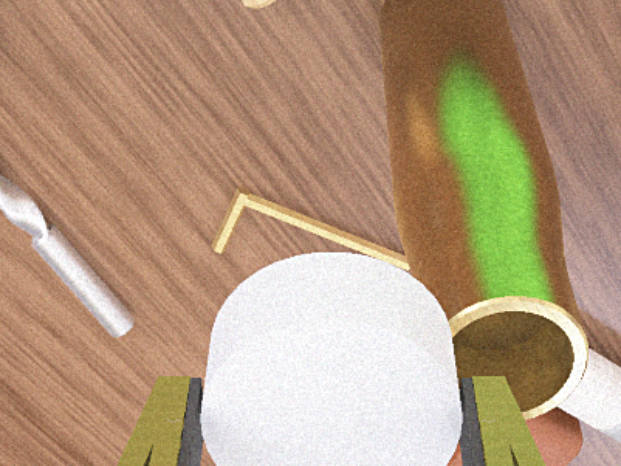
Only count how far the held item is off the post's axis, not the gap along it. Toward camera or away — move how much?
18.0 mm away from the camera.
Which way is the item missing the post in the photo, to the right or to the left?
It's missing it to the left.
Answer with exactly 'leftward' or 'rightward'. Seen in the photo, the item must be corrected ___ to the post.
rightward
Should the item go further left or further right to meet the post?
right
